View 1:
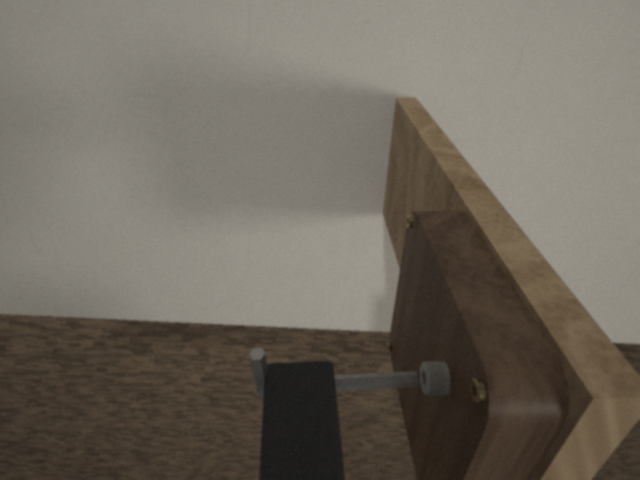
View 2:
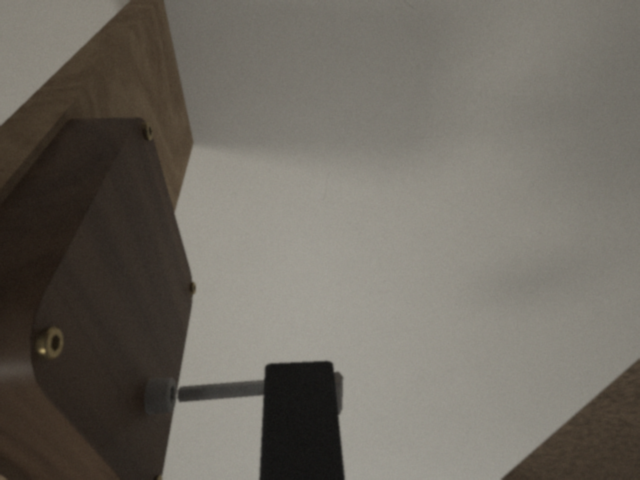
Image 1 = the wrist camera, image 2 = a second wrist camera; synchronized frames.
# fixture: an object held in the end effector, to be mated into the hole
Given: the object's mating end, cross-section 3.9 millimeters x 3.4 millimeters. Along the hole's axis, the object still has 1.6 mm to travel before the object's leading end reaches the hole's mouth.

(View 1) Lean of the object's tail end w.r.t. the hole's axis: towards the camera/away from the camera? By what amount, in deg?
away, 1°

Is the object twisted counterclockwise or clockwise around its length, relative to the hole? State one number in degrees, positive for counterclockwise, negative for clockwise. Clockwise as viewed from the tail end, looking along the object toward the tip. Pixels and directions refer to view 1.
-4

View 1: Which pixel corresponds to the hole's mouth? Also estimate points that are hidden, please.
(423, 378)

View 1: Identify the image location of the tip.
(417, 378)

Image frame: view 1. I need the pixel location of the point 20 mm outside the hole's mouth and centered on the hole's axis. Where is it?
(348, 380)

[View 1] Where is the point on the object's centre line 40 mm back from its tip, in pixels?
(267, 386)

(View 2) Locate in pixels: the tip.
(179, 394)

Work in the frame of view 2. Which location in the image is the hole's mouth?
(172, 394)

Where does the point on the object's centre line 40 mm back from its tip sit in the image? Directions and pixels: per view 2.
(332, 381)

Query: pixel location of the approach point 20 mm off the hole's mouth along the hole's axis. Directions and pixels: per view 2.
(250, 388)

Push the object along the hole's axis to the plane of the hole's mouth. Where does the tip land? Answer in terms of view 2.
(172, 394)

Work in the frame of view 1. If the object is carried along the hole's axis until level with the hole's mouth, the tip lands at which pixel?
(423, 378)
